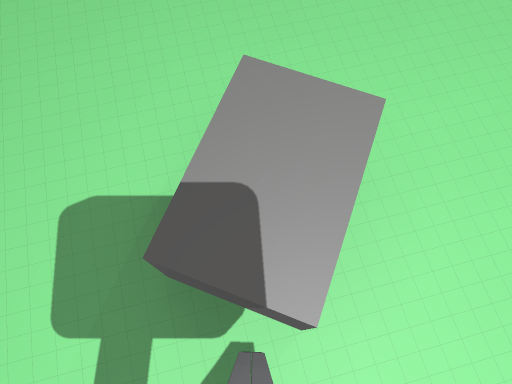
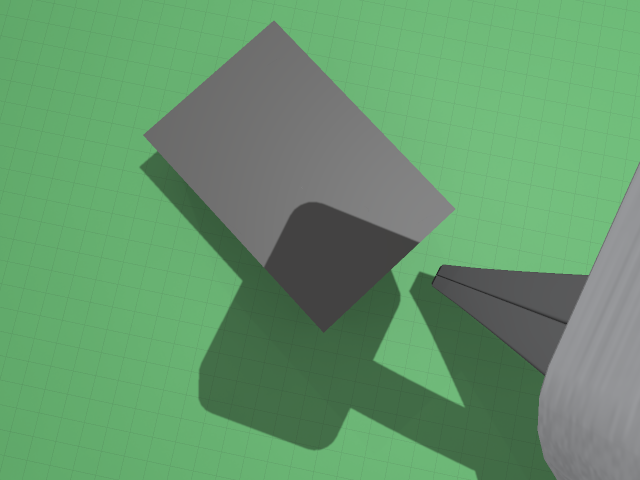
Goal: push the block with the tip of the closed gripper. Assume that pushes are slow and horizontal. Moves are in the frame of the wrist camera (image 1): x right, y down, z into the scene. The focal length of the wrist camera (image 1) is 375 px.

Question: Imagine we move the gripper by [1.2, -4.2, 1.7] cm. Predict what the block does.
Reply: It slides, and turns counterclockwise by about 10° (seen from above).
